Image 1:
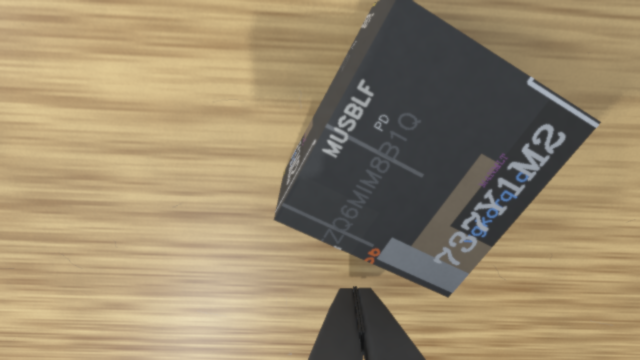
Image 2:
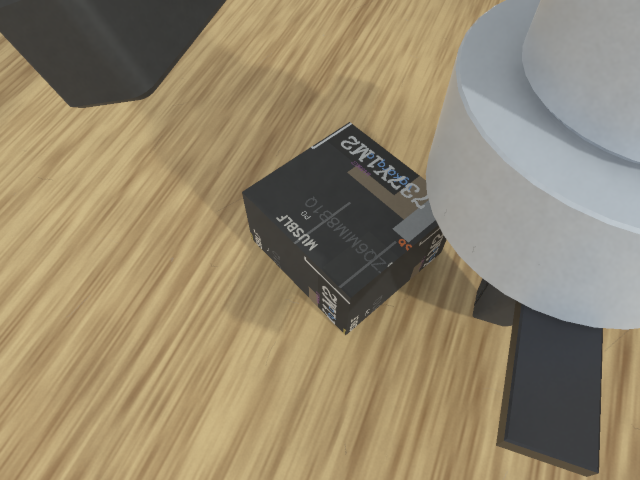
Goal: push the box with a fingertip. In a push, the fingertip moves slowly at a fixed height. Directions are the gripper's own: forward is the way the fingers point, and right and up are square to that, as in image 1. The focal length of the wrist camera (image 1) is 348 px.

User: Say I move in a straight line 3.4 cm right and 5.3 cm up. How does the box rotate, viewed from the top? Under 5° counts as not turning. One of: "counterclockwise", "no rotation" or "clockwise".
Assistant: counterclockwise

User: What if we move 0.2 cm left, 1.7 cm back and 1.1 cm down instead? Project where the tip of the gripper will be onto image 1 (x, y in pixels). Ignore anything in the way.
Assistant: (353, 355)

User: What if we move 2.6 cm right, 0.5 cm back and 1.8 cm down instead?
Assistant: (420, 341)

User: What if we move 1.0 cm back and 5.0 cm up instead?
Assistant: (361, 195)

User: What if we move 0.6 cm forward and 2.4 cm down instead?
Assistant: (351, 331)
